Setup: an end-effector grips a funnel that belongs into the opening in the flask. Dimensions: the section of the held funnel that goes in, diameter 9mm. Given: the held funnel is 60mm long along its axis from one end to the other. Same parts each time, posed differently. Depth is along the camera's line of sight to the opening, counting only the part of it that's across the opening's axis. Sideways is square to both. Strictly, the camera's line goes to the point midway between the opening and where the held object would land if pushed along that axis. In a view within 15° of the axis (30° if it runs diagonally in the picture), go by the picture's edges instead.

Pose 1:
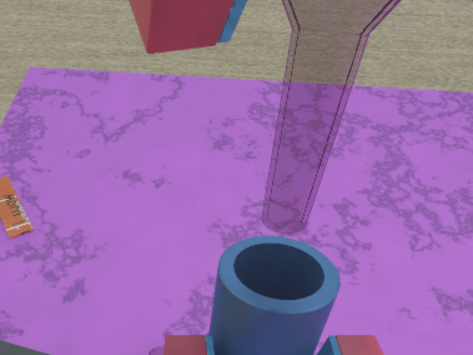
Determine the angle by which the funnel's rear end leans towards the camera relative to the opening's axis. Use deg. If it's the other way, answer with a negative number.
0
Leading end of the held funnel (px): (283, 221)
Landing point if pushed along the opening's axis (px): (273, 263)
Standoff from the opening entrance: 9.0 mm

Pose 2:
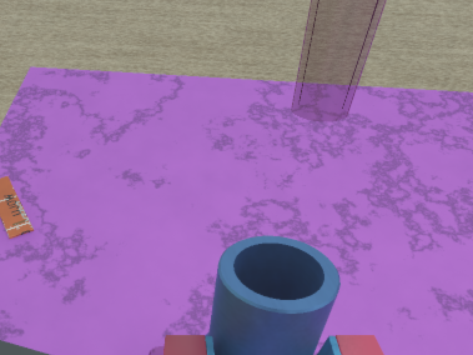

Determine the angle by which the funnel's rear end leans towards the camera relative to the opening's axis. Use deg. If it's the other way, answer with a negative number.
0
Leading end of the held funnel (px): (319, 110)
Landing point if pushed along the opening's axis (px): (278, 269)
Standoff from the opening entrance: 27.6 mm
